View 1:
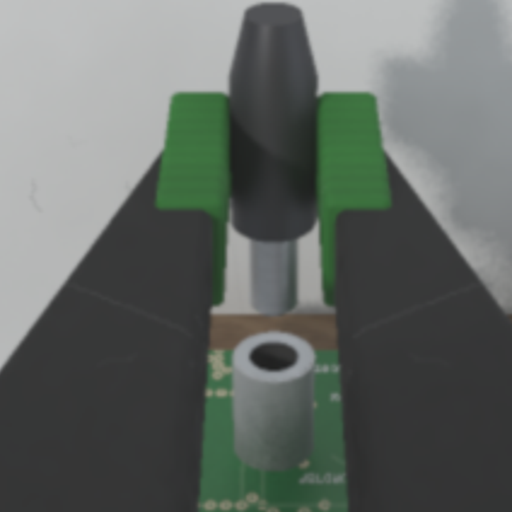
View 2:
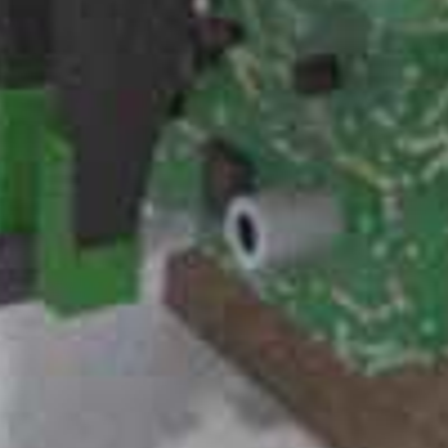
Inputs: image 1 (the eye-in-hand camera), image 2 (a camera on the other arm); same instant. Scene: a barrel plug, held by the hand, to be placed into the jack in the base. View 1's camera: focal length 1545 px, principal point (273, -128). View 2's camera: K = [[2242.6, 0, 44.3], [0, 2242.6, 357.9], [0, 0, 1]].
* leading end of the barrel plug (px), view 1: (273, 306)
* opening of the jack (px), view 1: (273, 356)
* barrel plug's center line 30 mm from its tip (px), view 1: (273, 59)
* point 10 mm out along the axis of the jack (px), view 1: (273, 281)
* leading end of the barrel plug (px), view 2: (190, 225)
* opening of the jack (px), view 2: (246, 233)
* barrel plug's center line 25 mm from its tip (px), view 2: (18, 265)
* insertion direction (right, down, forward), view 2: [0.88, -0.22, 0.42]
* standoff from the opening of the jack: 8.7 mm
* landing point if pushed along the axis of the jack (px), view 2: (248, 212)
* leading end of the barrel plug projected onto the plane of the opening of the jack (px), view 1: (273, 373)
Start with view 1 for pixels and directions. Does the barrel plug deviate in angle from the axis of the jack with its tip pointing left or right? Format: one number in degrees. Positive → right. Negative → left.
0.0
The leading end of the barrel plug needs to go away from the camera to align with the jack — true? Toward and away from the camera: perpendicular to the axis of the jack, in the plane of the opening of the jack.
yes
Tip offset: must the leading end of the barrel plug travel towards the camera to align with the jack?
no
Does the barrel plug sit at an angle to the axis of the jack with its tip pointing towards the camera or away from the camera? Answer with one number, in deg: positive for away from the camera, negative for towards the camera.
0.0
